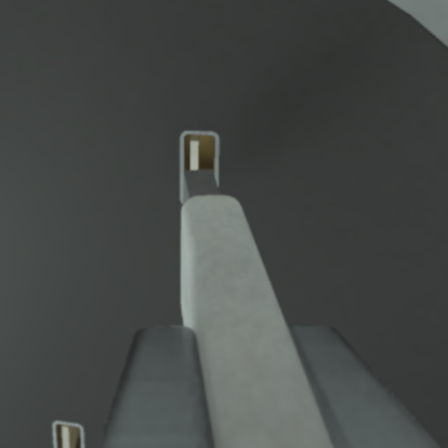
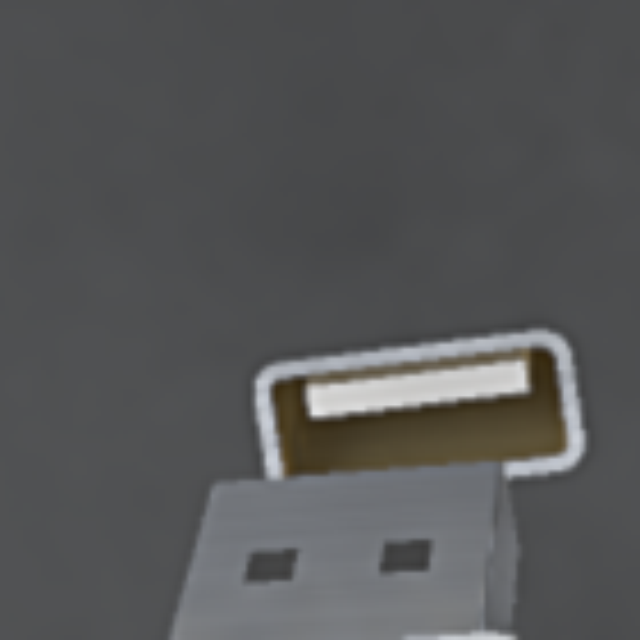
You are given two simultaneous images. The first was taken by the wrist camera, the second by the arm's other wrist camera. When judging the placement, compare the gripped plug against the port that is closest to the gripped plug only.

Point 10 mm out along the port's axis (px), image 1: (198, 197)
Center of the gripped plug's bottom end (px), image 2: (366, 515)
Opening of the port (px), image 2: (419, 416)
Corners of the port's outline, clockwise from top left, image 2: (266, 378), (555, 342), (571, 455), (284, 490)
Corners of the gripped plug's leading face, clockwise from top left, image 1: (183, 169), (212, 168), (211, 236), (182, 236)
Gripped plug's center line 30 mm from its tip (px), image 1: (238, 376)
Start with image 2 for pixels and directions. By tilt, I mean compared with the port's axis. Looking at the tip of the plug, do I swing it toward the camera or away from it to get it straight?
Away
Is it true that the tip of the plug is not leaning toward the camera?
No
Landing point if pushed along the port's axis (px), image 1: (198, 178)
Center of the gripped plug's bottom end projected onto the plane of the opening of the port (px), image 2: (380, 417)
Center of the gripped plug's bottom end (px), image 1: (197, 203)
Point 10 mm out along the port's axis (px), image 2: (406, 532)
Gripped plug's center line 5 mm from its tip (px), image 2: (350, 598)
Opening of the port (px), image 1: (199, 169)
